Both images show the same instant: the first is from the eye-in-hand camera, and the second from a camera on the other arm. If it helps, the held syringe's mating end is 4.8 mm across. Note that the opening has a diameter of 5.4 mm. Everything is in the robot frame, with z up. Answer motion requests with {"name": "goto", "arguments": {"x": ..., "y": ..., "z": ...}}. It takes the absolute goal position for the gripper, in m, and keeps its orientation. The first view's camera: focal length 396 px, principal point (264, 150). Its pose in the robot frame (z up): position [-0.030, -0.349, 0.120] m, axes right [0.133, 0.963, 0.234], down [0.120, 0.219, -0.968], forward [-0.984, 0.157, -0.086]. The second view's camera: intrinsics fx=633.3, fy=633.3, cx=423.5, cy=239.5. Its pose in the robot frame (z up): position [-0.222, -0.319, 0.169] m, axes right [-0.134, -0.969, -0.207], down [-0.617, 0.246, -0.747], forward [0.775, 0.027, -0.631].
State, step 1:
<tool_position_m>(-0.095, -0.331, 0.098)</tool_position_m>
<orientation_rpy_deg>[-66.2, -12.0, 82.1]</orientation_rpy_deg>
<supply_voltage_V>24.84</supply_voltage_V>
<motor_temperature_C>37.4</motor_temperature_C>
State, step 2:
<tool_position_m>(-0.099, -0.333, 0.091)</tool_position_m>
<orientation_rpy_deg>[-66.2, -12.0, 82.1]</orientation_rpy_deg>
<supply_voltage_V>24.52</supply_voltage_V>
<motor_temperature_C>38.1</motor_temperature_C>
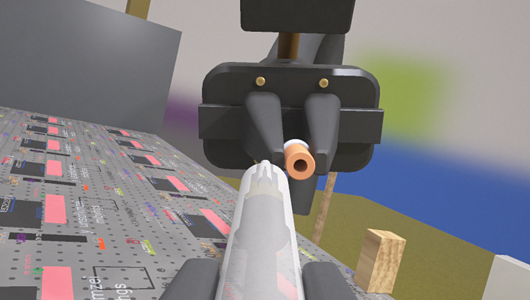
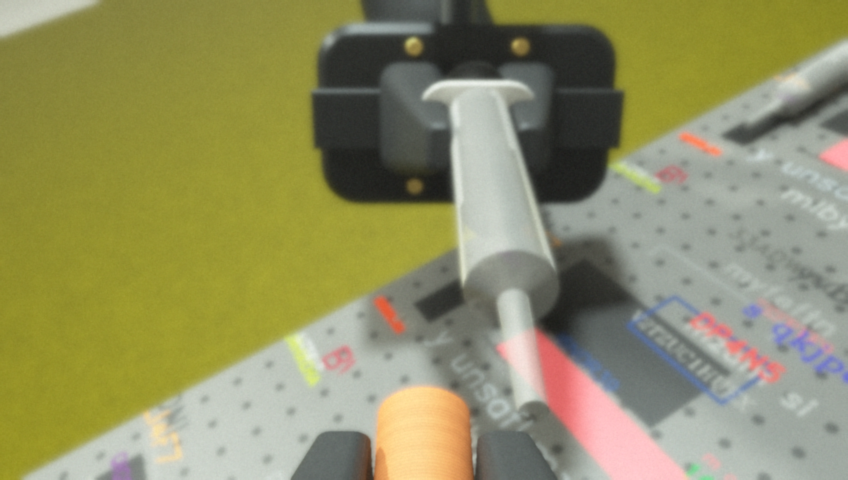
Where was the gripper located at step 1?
(-0.095, -0.331, 0.098)
